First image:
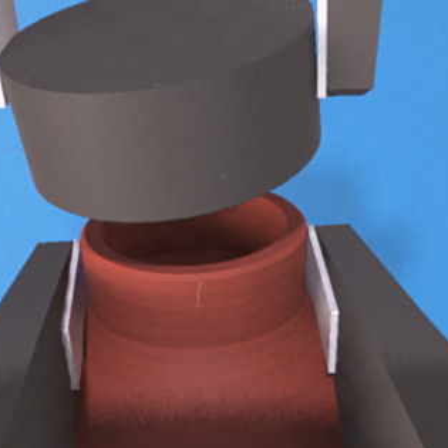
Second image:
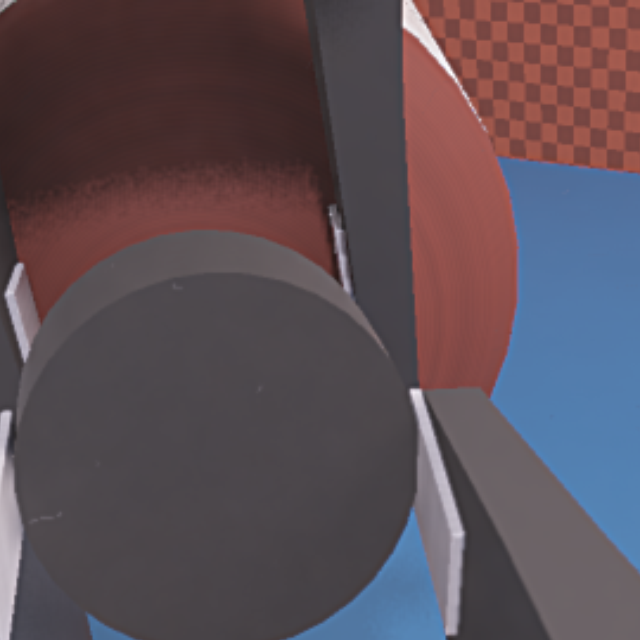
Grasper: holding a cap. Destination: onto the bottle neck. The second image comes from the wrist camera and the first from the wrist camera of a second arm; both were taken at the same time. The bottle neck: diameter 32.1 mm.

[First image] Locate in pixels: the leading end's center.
(176, 150)
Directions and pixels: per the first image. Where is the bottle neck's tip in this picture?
(193, 223)
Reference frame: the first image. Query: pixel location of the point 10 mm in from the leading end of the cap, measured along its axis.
(162, 70)
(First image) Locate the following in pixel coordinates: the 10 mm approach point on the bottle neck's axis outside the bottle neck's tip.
(188, 154)
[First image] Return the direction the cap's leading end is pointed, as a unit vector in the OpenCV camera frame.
[0.13, 0.75, 0.65]
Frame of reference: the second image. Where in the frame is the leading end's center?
(206, 418)
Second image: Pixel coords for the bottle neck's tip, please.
(204, 425)
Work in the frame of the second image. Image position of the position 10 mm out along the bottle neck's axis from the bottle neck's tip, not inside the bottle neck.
(205, 468)
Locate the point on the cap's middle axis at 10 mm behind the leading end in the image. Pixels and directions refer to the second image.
(215, 456)
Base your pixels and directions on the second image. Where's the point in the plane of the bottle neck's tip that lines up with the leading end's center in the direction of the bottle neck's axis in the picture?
(205, 362)
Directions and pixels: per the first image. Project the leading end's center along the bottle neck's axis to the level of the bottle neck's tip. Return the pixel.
(183, 246)
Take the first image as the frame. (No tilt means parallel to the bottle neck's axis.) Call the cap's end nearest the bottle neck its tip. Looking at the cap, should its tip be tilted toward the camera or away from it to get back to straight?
toward
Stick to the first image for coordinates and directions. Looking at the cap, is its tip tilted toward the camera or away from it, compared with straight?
away
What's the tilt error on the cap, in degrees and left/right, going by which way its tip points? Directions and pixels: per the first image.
5° right
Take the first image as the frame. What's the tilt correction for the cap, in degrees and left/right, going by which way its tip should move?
5° left
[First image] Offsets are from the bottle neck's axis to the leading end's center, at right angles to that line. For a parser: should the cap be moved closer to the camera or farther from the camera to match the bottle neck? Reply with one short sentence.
It should be moved farther from the camera.
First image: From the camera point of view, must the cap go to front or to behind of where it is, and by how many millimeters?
To behind, 7 mm
